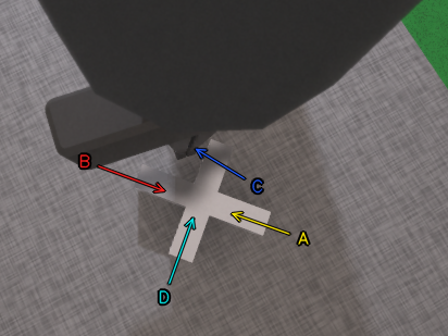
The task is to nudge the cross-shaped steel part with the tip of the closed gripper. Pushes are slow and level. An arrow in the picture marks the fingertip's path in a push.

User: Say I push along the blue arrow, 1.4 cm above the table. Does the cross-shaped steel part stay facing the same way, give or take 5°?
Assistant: No
